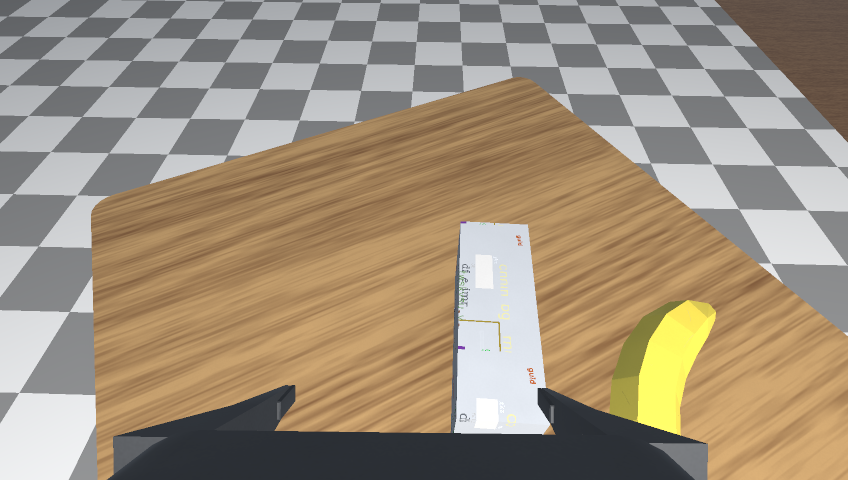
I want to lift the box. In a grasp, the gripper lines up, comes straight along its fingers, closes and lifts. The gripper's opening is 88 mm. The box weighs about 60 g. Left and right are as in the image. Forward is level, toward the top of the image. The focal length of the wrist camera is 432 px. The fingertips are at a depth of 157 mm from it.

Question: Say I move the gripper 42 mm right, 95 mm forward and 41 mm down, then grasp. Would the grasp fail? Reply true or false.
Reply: false

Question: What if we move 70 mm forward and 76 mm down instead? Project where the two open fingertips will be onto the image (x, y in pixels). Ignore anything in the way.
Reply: [346, 322] and [492, 323]

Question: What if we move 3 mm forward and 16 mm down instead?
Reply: [306, 400] and [527, 403]
